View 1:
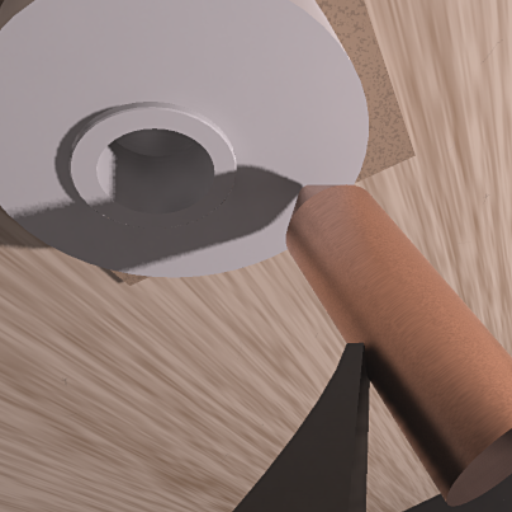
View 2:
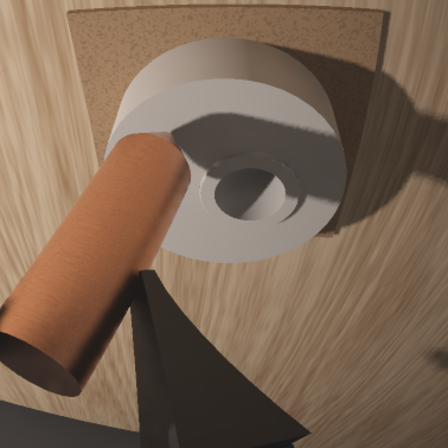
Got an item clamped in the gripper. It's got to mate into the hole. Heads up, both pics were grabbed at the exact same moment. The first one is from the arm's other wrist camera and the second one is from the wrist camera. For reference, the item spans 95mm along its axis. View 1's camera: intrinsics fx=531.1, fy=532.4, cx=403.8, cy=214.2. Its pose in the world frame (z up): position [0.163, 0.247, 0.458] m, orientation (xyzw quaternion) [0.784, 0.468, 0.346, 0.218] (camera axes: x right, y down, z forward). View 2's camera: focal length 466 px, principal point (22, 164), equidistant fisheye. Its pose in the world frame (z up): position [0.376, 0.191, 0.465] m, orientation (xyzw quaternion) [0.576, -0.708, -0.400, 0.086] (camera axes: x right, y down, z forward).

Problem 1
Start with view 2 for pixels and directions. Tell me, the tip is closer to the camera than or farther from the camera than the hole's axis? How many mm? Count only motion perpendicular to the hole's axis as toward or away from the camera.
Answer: Closer, 26.3 mm

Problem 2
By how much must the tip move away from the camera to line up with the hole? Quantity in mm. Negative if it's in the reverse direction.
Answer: +26.3

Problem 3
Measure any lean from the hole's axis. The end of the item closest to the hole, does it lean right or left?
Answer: It leans right.

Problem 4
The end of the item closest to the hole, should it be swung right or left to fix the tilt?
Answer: It should be swung left.
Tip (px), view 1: (307, 192)
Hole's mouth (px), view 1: (158, 173)
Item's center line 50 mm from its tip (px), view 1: (390, 304)
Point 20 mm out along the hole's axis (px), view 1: (160, 224)
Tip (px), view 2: (166, 138)
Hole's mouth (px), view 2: (249, 195)
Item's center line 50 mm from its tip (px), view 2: (110, 238)
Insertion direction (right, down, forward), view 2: [0.34, -0.67, 0.67]
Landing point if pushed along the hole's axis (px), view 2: (167, 137)
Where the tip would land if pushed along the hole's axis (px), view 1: (307, 191)

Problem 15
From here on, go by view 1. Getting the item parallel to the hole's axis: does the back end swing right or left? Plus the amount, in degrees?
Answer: Left, 12.0 degrees
